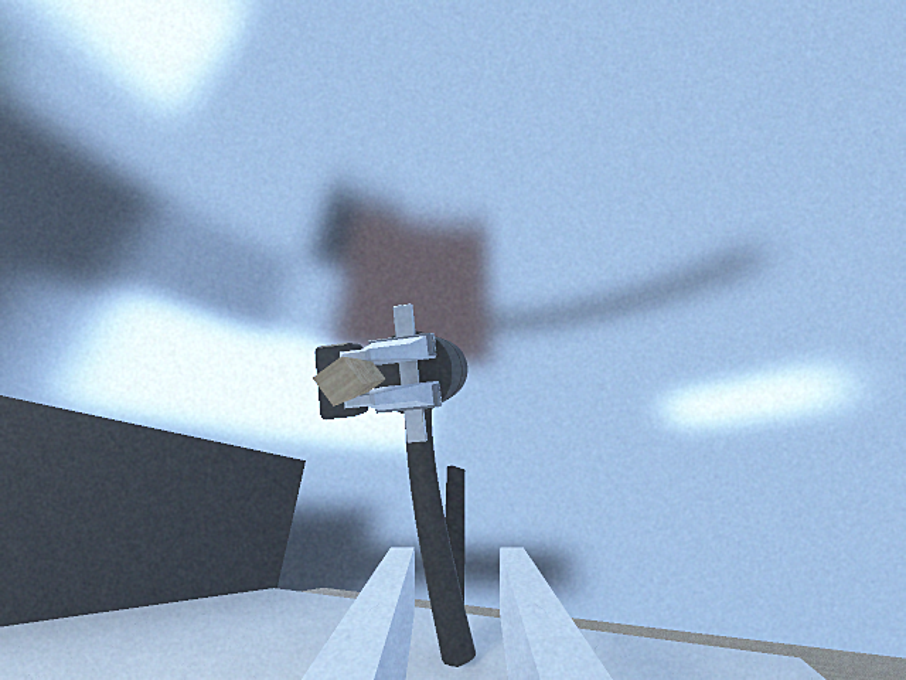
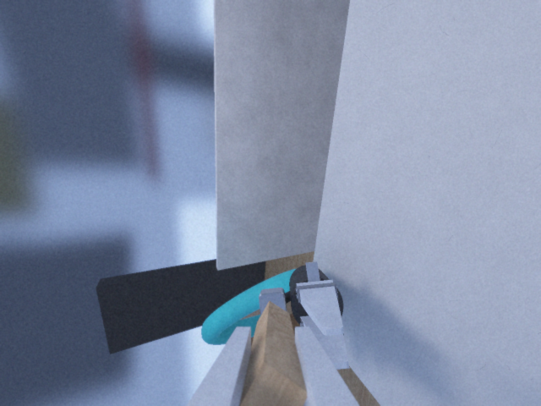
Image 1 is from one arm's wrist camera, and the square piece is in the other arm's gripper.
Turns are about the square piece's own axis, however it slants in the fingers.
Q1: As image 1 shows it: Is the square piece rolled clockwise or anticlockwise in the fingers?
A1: anticlockwise
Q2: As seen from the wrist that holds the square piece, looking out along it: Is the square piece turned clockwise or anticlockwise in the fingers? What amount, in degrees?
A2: 30.8° clockwise
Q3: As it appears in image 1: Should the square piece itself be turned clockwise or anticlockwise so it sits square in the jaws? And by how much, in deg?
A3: 30.8° clockwise
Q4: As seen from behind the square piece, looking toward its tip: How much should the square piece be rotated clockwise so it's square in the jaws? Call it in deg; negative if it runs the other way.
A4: -30.8
